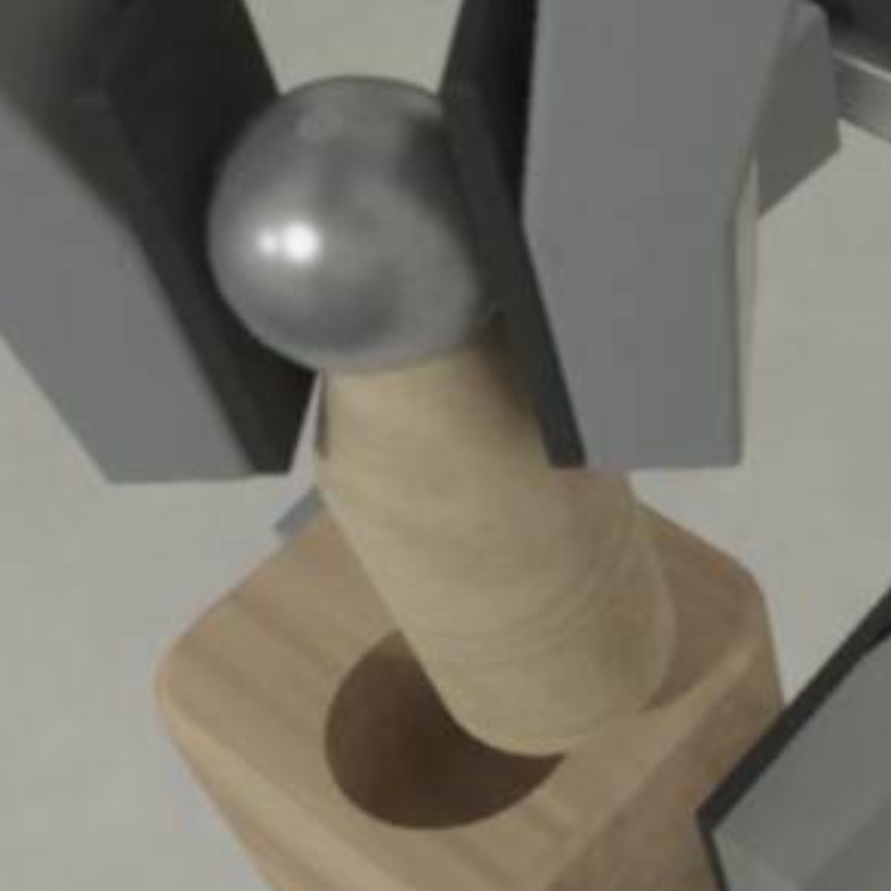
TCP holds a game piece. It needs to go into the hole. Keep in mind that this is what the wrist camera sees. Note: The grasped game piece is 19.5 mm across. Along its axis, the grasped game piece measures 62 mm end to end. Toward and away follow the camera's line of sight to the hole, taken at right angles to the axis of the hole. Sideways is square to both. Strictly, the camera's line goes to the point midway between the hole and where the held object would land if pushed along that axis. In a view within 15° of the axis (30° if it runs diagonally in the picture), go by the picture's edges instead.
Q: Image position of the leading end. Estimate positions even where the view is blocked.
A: (557, 644)

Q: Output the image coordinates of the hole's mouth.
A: (454, 712)

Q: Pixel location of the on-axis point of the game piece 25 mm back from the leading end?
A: (484, 484)

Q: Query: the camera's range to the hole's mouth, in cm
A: 16.2 cm

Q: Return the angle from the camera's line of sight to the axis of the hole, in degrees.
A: 35°

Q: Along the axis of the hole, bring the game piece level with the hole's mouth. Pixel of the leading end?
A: (568, 678)

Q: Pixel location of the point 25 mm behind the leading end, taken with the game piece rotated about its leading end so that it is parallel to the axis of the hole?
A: (490, 450)

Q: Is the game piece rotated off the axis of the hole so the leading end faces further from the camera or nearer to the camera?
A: further

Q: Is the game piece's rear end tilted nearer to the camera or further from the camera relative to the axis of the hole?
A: nearer

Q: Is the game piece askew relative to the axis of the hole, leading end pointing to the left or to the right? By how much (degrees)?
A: right, 3°
